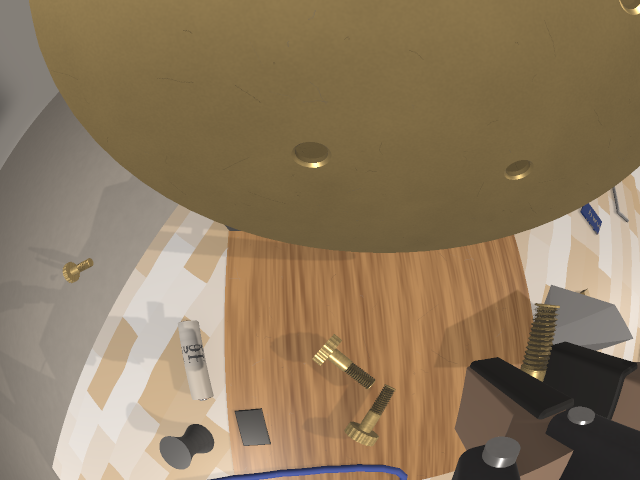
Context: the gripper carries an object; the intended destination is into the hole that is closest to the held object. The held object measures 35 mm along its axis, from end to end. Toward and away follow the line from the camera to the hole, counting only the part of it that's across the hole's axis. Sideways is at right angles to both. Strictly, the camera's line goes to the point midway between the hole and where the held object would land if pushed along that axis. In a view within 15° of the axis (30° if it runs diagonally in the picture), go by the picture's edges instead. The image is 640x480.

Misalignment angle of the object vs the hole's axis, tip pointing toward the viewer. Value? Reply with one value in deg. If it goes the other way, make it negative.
4
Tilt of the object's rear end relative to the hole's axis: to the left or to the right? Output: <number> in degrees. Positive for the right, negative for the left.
-17
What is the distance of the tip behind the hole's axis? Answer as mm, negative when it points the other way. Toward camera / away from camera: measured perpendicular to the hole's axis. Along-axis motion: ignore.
-2.9
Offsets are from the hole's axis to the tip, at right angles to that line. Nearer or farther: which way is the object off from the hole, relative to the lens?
Nearer
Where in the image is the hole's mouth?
[519, 170]
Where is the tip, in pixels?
[547, 304]
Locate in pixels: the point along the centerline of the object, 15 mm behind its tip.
[535, 359]
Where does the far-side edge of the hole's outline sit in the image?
[521, 176]
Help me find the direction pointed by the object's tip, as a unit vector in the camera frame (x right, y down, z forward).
[0.18, -0.98, 0.11]
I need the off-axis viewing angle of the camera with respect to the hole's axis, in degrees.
60°
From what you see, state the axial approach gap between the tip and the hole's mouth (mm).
42.8 mm
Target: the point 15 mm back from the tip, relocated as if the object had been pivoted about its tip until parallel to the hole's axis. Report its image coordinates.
[551, 360]
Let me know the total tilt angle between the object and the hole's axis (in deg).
18°
